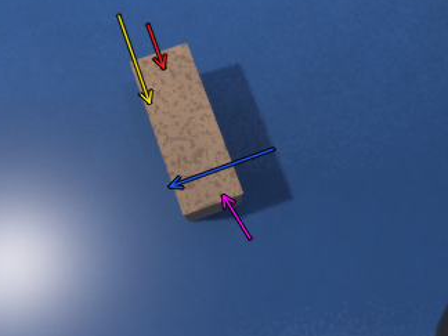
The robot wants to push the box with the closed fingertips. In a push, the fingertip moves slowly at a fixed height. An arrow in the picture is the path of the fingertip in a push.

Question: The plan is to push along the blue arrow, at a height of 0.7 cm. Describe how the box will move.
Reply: It slides, and turns clockwise by about 50° (seen from above).

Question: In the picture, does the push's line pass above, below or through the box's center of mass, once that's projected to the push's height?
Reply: Below it

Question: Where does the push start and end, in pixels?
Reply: From (273, 149) to (170, 186)
